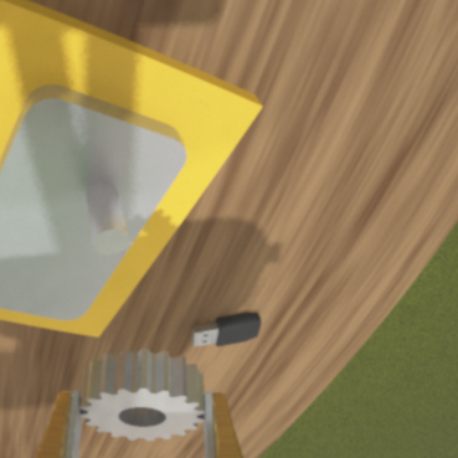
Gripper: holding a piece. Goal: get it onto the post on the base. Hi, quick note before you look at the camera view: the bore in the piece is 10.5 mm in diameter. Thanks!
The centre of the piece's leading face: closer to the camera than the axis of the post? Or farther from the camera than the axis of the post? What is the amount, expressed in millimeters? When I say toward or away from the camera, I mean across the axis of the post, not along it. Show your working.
Leading end at (143, 379), post at (110, 242)
Gap along the axis ≈ 44.3 mm
Pushed straight on, it lands at (115, 245)
Its miss has a component of 3.5 px farther from the camera
Scale that way ≈ 2.44 px/mm
Offset = 3.5 / 2.44 = 1.4 mm
So: farther, 1.4 mm
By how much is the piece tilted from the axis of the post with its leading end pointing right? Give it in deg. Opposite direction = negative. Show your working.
Leading end at (143, 379)
10 mm back along its center line: (142, 418)
If it were straight, that would be at (151, 417)
The difference has a component of 9.5 px left
At about 4.55 px/mm, that's 9.5 / 4.55 = 2.1 mm
Its rear end leans asin(2.1 / 10) = 12° that way, so its leading end points right
So: 12
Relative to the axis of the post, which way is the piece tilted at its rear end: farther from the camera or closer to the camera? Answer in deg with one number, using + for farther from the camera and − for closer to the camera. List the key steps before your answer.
If it were straight, the piece would be seen about 61° from end-on
It's seen about 61° from end-on
Its rear end leans 61 - 61 = 0°
So: 0
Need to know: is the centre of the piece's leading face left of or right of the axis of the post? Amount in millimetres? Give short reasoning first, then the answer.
Leading end at (143, 379), post at (110, 242)
Gap along the axis ≈ 44.3 mm
Pushed straight on, it lands at (115, 245)
Its miss has a component of 3.9 px right
Scale that way ≈ 3.52 px/mm
Offset = 3.9 / 3.52 = 1.1 mm
So: right, 1.1 mm
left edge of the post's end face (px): (93, 245)
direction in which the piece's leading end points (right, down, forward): [0.00, -0.61, 0.80]
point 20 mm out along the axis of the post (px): (121, 297)
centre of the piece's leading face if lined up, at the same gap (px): (138, 377)
